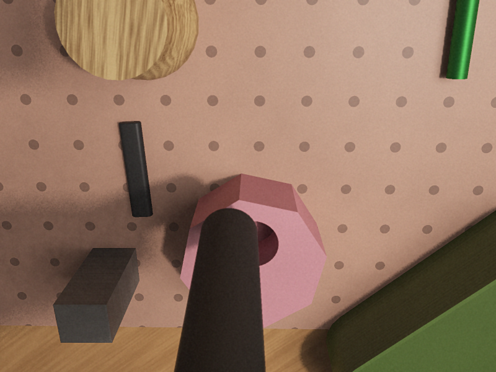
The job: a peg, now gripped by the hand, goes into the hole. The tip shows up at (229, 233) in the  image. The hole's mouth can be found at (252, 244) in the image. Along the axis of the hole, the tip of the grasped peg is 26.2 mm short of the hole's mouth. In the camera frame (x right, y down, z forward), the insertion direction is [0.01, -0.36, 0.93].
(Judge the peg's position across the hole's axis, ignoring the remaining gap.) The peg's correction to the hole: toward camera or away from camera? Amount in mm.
Away from camera, 19 mm.
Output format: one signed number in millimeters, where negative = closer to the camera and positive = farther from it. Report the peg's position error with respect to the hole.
-19
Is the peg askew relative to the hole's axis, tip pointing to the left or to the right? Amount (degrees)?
1° left
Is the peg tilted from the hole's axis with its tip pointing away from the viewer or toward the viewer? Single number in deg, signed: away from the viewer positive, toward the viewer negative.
-1
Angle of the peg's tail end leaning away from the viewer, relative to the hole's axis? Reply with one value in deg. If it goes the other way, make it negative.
+1
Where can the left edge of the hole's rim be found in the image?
(227, 242)
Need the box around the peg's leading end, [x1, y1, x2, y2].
[200, 208, 257, 257]
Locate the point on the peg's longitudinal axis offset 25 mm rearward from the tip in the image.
(227, 262)
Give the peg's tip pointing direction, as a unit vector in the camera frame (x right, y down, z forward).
[-0.01, -0.38, 0.92]
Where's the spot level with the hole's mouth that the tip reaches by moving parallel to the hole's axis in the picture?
(231, 210)
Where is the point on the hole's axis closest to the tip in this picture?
(252, 270)
